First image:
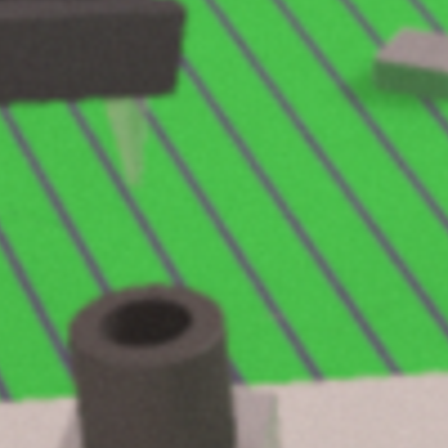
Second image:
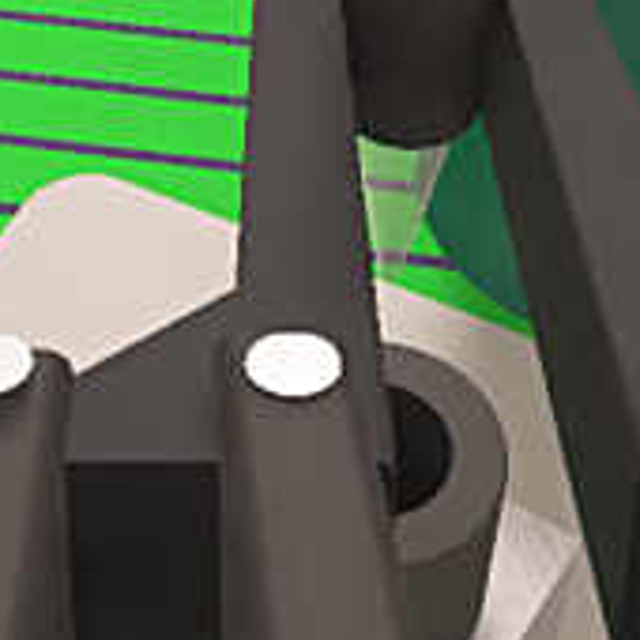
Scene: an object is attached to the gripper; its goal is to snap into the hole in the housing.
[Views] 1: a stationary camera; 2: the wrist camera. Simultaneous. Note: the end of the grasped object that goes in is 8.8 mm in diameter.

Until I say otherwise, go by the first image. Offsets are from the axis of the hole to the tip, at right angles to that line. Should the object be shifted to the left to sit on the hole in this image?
Yes

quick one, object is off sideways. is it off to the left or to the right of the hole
to the right

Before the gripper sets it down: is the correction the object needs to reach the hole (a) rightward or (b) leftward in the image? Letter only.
b
